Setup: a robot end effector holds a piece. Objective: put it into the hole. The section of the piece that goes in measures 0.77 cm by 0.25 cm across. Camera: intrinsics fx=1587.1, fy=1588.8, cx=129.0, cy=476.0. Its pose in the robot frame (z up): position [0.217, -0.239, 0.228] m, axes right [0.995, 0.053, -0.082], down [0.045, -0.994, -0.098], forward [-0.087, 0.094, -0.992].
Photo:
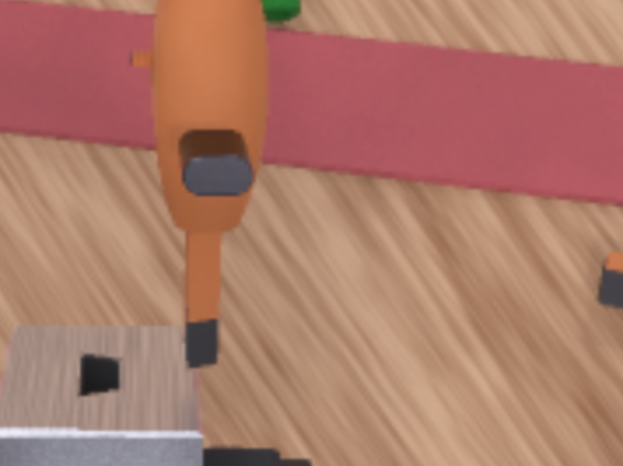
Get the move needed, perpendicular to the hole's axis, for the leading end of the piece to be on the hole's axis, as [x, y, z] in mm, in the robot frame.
[-8.5, 0.8, -1.2]
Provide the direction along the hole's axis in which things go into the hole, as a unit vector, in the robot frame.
[0.00, -0.84, -0.55]
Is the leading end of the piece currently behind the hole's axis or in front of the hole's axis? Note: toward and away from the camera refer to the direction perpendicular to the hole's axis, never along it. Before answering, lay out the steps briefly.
Tip at [200, 351], hole at [100, 374]
Gap along the axis ≈ 3.0 mm
Pushed straight in, it lands at [199, 385]
Its miss has a component of 10.4 px toward the viewer
Scale that way ≈ 4.89 px/mm
Offset = 10.4 / 4.89 = 2.1 mm
So: in front
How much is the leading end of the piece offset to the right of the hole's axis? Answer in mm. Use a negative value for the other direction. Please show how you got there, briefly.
Tip at [200, 351], hole at [100, 374]
Gap along the axis ≈ 3.0 mm
Pushed straight in, it lands at [199, 385]
Its miss has a component of 99.2 px to the right
Scale that way ≈ 11.89 px/mm
Offset = 99.2 / 11.89 = 8.3 mm
So: 8.3
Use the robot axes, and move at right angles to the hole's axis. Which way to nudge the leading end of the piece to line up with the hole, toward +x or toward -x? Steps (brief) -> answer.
Move to the right ≈ -8.3 mm, along [1.00, 0.05, -0.07]
Move away from the viewer ≈ 2.1 mm, along [-0.08, 0.55, -0.83]
x: -8.3 × 1.0 + 2.1 × -0.08 = -8.5 mm
So: -x
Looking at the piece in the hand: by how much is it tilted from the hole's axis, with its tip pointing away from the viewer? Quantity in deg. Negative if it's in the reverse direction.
-1
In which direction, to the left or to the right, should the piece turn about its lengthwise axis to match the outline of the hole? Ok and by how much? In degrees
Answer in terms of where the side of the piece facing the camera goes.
left, 1°
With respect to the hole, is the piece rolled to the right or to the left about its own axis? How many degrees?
right, 1°
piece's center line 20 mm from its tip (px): [206, 110]
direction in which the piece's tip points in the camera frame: [0.00, 0.89, 0.45]
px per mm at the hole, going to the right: 11.8
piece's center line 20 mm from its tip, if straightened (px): [205, 111]
